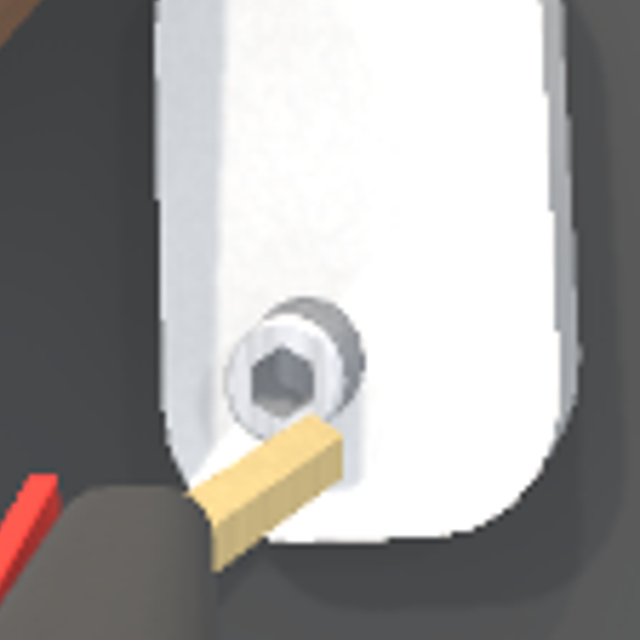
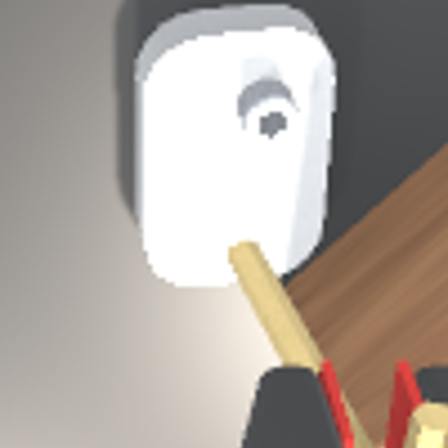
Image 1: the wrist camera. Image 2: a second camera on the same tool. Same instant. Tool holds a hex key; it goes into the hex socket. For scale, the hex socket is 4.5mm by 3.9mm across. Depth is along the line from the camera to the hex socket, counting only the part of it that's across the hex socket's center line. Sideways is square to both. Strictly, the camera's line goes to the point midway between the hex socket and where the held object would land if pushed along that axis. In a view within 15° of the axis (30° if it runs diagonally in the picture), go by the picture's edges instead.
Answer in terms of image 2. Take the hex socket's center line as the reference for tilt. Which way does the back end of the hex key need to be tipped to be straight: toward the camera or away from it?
The back end needs to be tipped toward the camera.

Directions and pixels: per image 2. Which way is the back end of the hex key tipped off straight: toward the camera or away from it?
The back end is tipped away from the camera.

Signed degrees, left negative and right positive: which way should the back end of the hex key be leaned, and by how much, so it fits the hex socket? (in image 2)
-6°

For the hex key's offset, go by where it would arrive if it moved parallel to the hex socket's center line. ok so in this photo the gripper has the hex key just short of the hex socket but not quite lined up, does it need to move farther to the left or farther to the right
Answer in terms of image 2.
farther to the right

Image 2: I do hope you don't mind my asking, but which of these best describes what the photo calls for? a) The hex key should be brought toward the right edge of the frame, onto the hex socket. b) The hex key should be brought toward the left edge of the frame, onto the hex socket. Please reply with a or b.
a
